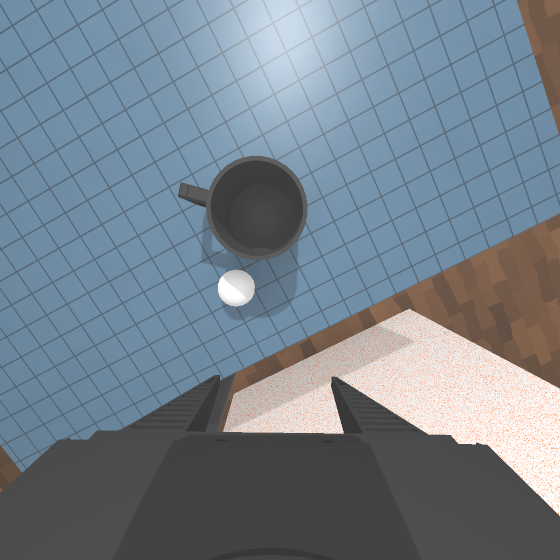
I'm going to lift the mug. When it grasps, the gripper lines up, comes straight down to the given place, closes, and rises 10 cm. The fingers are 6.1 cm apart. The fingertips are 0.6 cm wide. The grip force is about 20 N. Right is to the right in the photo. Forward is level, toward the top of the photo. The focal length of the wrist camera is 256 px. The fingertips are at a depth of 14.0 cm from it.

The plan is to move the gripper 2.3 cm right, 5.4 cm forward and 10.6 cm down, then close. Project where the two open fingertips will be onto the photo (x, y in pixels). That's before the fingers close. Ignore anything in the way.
(268, 263) and (334, 264)

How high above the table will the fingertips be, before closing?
5.8 cm

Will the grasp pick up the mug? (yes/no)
no
